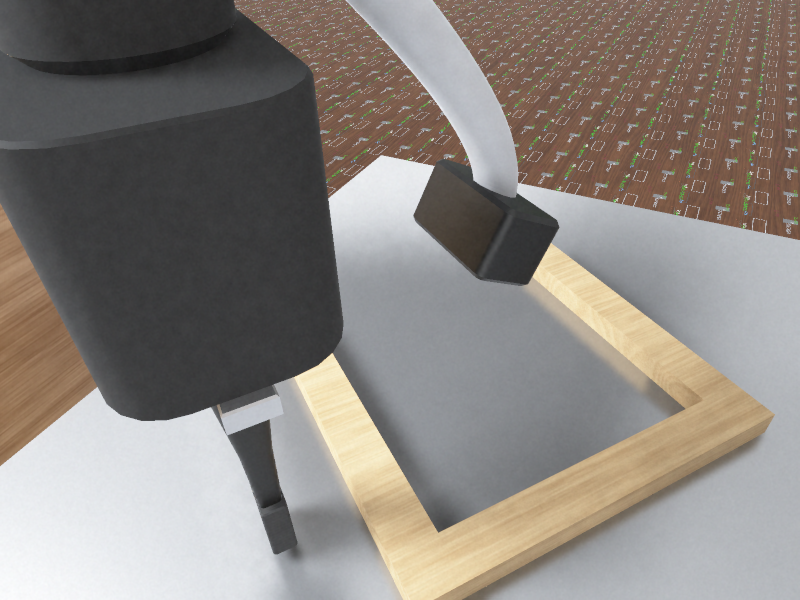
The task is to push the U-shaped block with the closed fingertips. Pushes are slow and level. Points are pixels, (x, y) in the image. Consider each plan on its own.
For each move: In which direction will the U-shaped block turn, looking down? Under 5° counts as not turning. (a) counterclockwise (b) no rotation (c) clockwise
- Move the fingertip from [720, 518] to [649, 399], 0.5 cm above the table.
a
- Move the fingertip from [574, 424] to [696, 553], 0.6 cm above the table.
c
